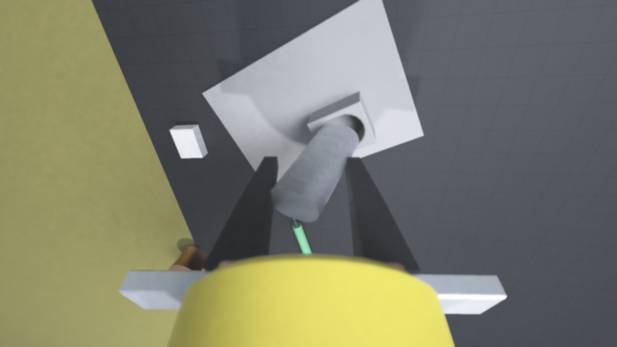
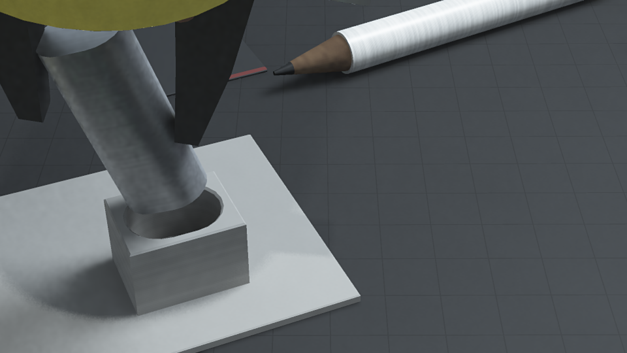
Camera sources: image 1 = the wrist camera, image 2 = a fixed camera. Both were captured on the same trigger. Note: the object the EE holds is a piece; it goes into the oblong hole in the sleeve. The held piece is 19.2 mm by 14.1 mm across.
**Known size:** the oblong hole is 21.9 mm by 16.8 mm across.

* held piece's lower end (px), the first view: (338, 138)
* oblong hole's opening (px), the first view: (341, 133)
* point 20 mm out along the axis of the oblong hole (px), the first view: (339, 152)
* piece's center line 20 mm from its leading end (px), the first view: (322, 162)
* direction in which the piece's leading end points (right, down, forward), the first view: [0.42, -0.60, 0.68]
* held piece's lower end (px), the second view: (167, 189)
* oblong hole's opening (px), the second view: (173, 210)
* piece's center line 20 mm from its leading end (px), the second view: (131, 125)
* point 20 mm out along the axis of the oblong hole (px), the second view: (166, 138)
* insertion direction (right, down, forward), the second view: [0.01, 0.80, 0.60]
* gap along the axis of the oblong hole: 5.9 mm
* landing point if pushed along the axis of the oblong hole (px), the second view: (169, 209)
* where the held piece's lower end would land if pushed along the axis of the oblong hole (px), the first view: (339, 133)

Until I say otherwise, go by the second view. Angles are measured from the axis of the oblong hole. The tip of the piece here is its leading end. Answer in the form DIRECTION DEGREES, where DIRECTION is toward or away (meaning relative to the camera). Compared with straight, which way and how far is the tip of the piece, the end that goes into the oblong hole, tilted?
away 4.3

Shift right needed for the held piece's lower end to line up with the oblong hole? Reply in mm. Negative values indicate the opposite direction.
1.0

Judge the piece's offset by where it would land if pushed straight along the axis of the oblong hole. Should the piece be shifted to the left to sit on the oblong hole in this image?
No

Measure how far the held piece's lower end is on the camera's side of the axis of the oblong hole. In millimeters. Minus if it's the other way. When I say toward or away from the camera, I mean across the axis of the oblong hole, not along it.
-0.6

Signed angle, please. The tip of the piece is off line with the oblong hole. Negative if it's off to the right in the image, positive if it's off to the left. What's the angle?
-17.3°

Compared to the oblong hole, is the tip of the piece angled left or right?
Right.

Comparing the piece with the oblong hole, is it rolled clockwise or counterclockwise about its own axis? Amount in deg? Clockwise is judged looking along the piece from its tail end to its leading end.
27.1 degrees clockwise

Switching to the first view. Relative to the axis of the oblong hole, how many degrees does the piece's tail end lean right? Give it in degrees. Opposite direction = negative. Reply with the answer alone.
-15.3

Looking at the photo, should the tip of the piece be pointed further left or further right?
It should be pointed further left.

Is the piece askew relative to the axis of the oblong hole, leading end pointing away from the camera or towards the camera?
towards

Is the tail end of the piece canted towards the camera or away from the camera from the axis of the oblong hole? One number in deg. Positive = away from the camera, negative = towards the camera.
9.3

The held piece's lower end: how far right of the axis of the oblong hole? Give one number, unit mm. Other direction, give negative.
-1.1

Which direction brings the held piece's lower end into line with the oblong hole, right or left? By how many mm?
1.1 mm right
